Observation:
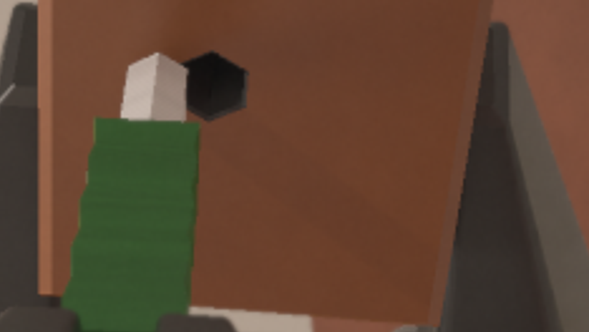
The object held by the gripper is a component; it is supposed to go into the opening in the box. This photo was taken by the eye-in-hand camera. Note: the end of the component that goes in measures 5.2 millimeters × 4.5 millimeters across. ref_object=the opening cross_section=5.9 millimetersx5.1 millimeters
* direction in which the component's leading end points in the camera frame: [0.02, -0.50, 0.87]
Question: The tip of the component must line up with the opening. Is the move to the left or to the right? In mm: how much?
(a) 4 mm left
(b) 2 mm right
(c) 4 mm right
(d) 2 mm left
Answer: c
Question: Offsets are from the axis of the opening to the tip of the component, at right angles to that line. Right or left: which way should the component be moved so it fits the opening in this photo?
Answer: right
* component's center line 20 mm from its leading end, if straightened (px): (131, 238)
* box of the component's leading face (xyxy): [128, 52, 187, 109]
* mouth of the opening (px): (210, 86)
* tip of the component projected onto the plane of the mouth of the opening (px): (158, 78)
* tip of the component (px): (157, 81)
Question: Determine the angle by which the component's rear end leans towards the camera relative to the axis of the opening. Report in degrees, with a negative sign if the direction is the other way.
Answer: 5.5
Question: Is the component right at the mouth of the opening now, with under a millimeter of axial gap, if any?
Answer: yes
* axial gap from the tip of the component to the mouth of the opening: 0 mm
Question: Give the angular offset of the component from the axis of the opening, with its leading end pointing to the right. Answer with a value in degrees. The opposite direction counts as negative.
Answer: -1.2
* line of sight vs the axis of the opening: 32.4°
